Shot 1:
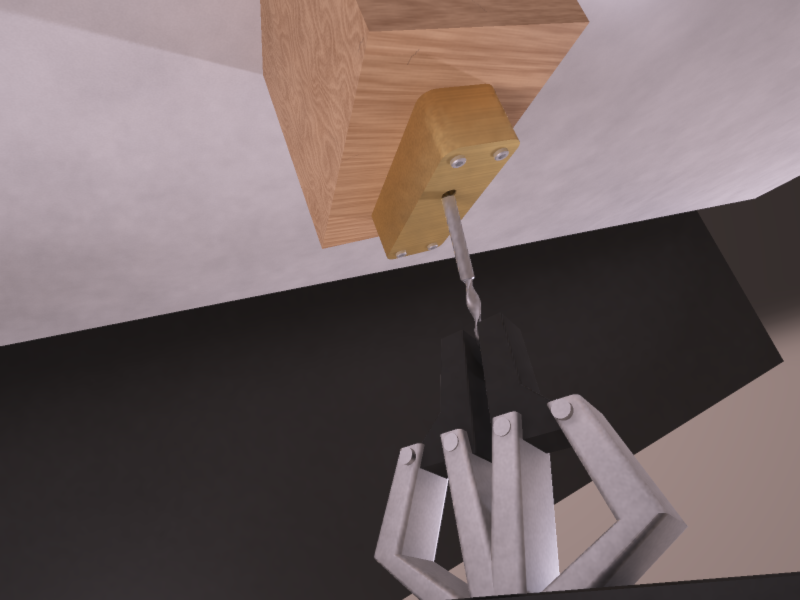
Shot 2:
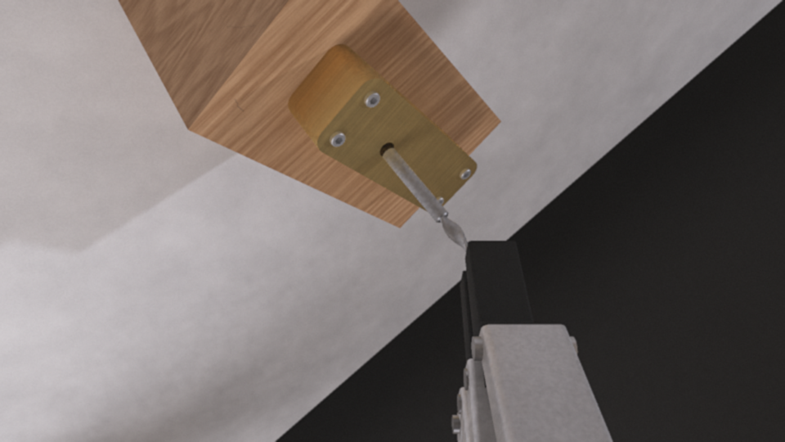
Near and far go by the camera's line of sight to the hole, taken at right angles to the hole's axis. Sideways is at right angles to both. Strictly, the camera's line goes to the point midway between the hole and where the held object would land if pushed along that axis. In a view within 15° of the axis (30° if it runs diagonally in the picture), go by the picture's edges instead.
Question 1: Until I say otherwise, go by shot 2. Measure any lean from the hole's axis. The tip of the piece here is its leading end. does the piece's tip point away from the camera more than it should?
no
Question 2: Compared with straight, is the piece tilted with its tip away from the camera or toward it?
It's tilted with its tip toward the camera.
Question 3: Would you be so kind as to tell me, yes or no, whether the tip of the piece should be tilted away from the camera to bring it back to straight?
Yes
